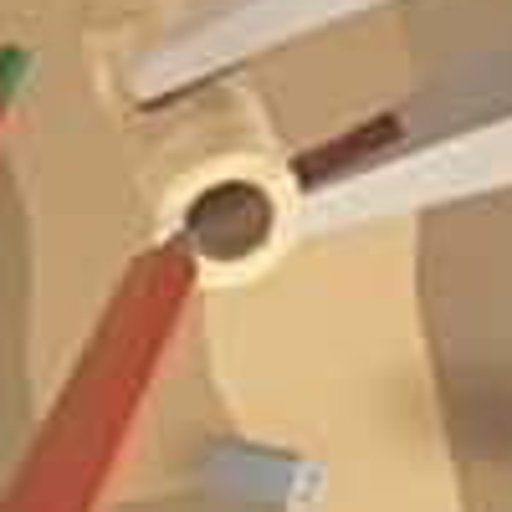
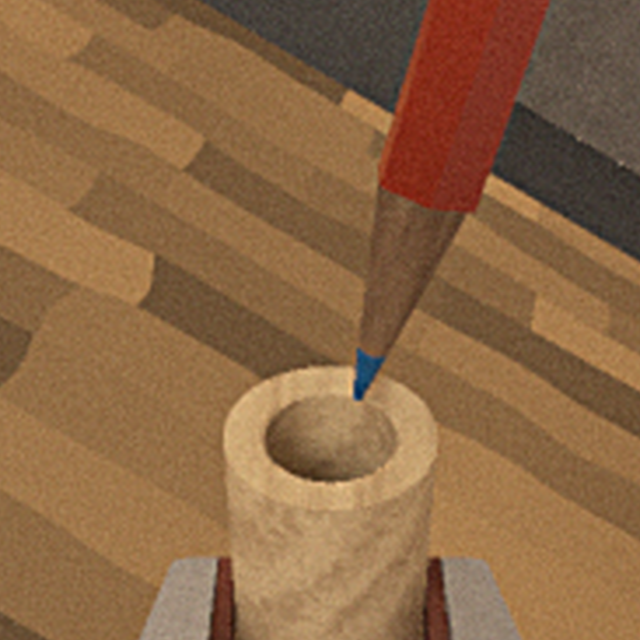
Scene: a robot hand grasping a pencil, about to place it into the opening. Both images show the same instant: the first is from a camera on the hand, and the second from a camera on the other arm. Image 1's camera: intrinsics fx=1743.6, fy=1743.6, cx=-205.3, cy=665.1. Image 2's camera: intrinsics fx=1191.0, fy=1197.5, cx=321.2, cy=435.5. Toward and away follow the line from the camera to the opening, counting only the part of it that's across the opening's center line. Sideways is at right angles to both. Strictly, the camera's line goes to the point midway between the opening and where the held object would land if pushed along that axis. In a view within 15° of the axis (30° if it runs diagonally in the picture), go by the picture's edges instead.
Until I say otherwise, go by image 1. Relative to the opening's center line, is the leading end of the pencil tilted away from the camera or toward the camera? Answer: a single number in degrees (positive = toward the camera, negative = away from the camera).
-15
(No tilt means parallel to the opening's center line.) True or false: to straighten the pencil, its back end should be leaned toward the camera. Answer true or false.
false
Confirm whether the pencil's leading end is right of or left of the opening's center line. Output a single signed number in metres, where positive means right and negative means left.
-0.0040
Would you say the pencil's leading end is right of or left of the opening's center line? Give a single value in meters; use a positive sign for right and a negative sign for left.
-0.0040
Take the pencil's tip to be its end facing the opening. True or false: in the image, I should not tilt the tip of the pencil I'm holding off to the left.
False
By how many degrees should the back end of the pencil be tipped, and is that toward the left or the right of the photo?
14°, toward the right.
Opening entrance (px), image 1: (228, 222)
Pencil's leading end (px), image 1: (190, 225)
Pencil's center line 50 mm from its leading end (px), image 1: (103, 405)
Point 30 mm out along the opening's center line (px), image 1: (282, 361)
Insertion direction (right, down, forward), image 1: [0.01, -0.66, 0.76]
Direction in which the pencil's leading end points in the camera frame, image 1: [0.34, -0.52, 0.78]
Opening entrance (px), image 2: (330, 433)
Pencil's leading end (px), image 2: (357, 398)
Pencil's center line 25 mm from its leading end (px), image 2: (460, 85)
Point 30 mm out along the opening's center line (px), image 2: (332, 55)
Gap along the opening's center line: 0.0003 m
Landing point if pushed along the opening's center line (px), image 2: (357, 401)
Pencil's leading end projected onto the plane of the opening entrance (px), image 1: (189, 224)
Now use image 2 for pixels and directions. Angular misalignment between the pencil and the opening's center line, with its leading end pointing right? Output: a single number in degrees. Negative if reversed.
-15
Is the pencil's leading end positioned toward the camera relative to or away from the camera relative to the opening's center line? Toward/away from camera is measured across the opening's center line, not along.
Away
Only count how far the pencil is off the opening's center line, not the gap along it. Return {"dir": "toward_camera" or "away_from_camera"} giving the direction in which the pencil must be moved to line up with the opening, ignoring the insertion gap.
{"dir": "toward_camera"}
